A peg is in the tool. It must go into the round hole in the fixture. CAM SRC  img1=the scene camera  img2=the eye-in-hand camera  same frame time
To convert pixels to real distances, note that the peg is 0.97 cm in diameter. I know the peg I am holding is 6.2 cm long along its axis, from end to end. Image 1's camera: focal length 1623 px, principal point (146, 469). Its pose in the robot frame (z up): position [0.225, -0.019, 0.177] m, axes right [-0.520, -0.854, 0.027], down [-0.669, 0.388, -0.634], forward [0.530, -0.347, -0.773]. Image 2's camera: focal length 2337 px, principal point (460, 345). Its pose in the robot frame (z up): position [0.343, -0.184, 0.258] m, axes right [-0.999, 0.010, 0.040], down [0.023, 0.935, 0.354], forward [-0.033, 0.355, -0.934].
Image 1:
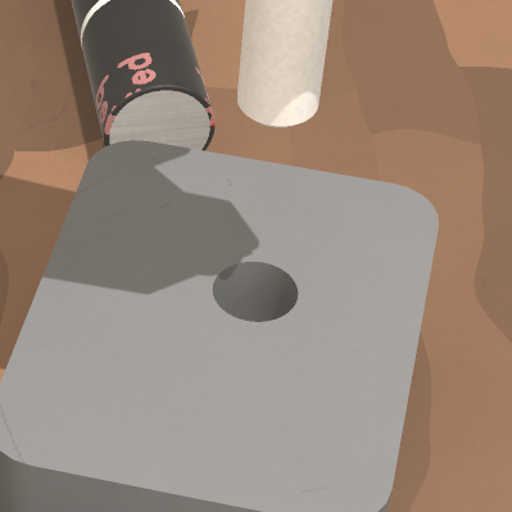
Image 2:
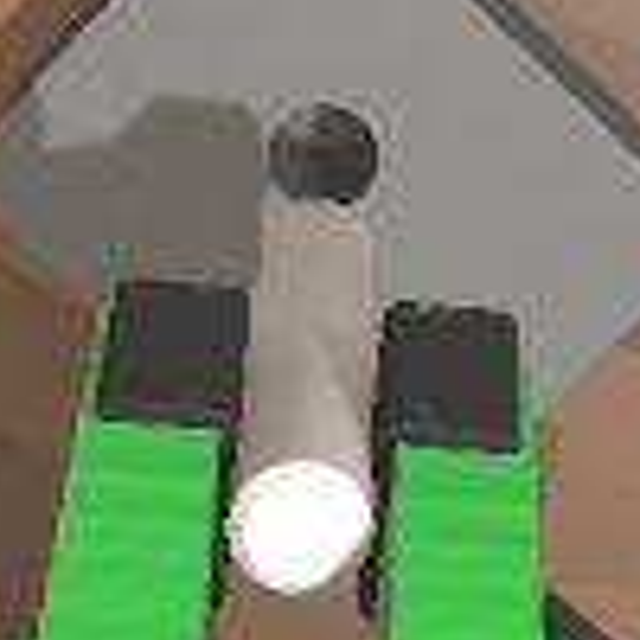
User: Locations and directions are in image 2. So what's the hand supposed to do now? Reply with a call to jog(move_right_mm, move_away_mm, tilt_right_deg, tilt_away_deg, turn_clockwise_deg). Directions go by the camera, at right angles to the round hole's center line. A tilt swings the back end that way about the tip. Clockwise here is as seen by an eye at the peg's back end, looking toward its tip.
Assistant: jog(0.0, 0.3, 0, 0, 0)
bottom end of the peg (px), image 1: (277, 108)
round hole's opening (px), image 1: (255, 291)
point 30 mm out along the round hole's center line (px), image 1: (275, 110)
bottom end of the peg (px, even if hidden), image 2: (317, 247)
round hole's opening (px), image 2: (323, 157)
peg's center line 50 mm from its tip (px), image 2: (304, 466)
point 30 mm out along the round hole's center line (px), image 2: (317, 249)
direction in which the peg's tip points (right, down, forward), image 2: [-0.04, -0.35, 0.94]
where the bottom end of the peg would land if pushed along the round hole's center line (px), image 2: (322, 155)
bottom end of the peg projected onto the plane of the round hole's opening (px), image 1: (257, 290)
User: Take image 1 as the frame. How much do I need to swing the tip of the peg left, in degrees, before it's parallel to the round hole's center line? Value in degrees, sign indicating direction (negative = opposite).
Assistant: -0.1
